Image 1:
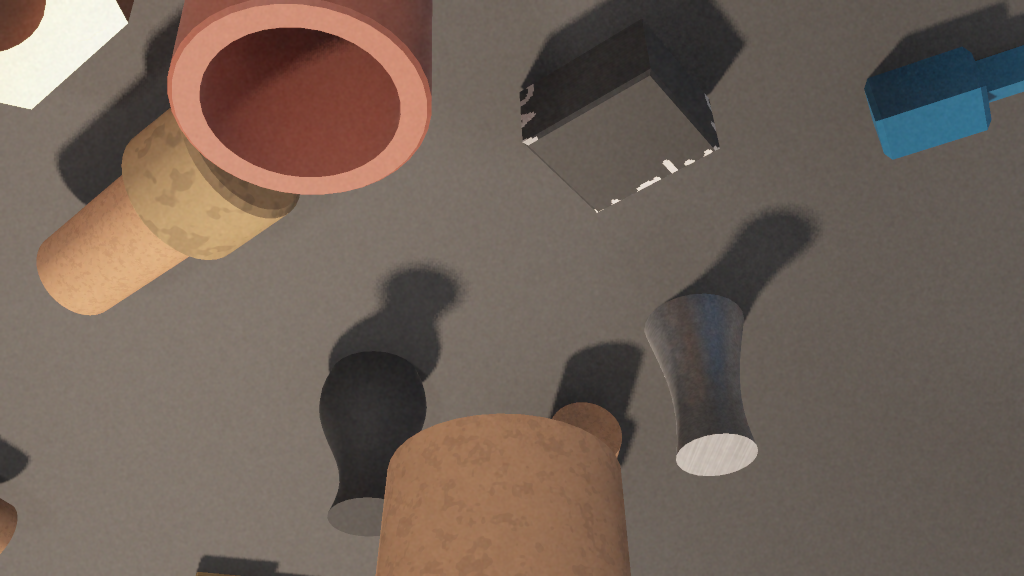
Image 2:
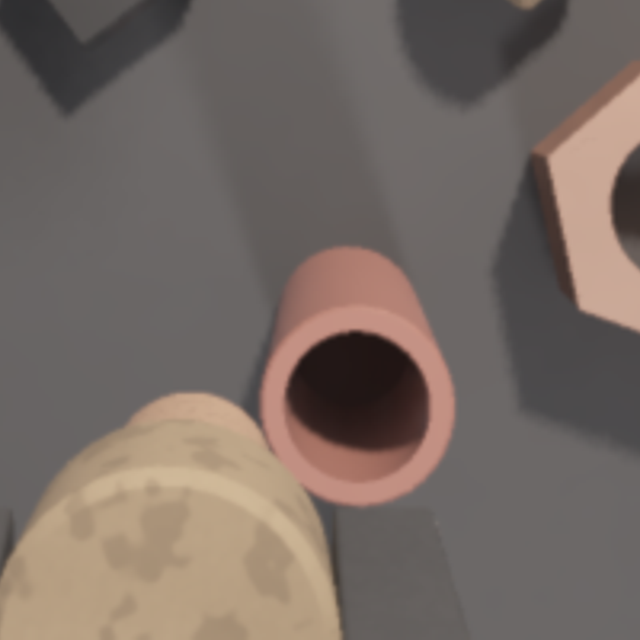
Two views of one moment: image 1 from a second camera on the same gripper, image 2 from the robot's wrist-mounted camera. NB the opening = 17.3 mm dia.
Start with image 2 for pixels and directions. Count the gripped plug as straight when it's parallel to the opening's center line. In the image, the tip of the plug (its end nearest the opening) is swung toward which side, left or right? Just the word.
left
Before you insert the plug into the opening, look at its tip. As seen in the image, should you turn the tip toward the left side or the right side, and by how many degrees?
The right side, 2 degrees
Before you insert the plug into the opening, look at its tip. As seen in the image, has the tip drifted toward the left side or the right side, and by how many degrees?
The left side, 2 degrees
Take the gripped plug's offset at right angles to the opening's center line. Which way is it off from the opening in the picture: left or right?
Left
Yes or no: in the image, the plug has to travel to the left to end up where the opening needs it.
No
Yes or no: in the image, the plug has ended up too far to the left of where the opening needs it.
Yes
